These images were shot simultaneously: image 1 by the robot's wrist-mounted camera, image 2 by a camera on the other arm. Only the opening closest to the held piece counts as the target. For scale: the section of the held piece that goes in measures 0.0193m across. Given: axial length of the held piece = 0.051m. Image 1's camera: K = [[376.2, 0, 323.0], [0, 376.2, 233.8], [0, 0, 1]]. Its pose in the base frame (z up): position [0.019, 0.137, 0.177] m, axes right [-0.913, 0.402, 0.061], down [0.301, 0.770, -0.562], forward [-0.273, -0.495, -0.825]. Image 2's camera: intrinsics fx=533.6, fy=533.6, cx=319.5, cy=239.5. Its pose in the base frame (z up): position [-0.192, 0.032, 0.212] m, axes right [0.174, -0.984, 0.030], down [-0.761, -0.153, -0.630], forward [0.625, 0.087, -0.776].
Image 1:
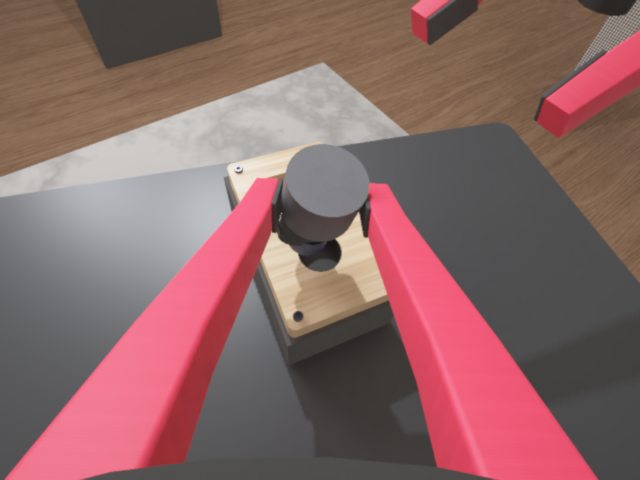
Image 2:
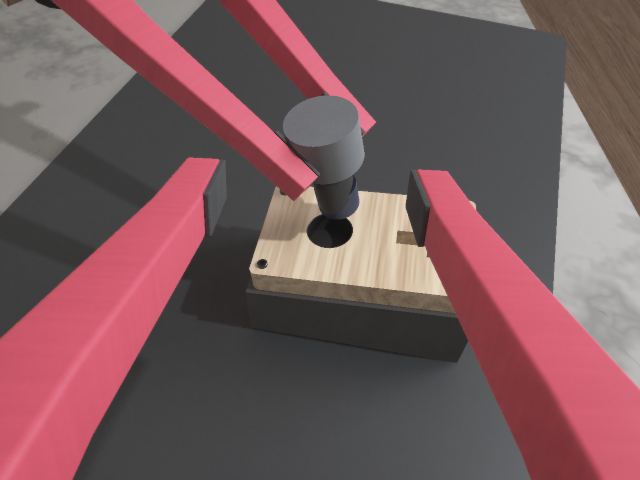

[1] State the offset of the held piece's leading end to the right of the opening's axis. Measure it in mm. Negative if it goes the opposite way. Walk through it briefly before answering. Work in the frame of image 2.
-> Tip at (339, 204), opening at (329, 230)
Gap along the axis ≈ 11.5 mm
Pushed straight in, it lands at (339, 220)
Its miss has a component of 10.5 px to the right
Scale that way ≈ 2.08 px/mm
Offset = 10.5 / 2.08 = 5.0 mm
Final answer: 5.0
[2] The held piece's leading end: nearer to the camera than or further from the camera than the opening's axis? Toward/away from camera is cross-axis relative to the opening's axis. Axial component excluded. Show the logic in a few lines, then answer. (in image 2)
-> Image 2: tip at (339, 204), opening at (329, 230)
Image 1: tip at (306, 237), opening at (319, 251)
Let g be the gap along the axis, d the offset away from image 2's camera, and s the offset to the right in image 2
s ≈ 5.1 mm
In image 2 it looks 11.7 mm out along the axis: 0.66 g + 0.76 d - 0.01 s = 11.7
In image 1 it looks 5.2 mm out along the axis: 0.47 g - 0.61 d + 0.64 s = 5.2
Solving: g = 11.4 mm, d = 5.6 mm
Final answer: further
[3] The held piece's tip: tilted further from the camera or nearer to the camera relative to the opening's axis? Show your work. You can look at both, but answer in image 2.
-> If it were straight, the held piece would be seen about 44° from end-on
It's seen about 42° from end-on
Its tail end leans 44 - 42 = 2° nearer to the camera, so its tip points further from the camera
Final answer: further
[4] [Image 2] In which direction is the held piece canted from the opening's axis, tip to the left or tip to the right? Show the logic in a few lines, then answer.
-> Tip at (339, 204)
50 mm back along its center line: (320, 121)
If it were straight, that would be at (336, 117)
The difference has a component of 16.1 px to the left
At about 2.53 px/mm, that's 16.1 / 2.53 = 6.4 mm
Its tail end leans asin(6.4 / 50) = 7° that way, so its tip points to the right
Final answer: right
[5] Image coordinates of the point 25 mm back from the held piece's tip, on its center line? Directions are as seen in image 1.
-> (315, 213)
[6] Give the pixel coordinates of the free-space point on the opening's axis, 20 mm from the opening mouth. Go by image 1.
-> (323, 231)
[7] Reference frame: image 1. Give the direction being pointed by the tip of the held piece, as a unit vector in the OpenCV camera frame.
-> [-0.19, 0.41, 0.89]
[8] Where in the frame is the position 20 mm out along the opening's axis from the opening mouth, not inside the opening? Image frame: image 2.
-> (328, 200)
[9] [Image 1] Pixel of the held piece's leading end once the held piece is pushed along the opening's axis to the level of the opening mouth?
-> (305, 248)
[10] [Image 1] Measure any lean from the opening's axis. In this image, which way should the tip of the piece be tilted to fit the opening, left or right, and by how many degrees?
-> Right, 6 degrees
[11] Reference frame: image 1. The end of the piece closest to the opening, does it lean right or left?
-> It leans left.
